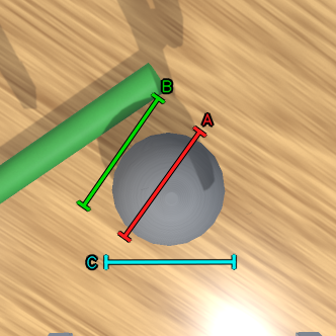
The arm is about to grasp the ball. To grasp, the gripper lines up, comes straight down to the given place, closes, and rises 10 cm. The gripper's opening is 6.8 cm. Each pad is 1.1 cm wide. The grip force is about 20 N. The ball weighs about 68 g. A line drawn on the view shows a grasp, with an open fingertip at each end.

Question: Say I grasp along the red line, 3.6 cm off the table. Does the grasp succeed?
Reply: Yes.
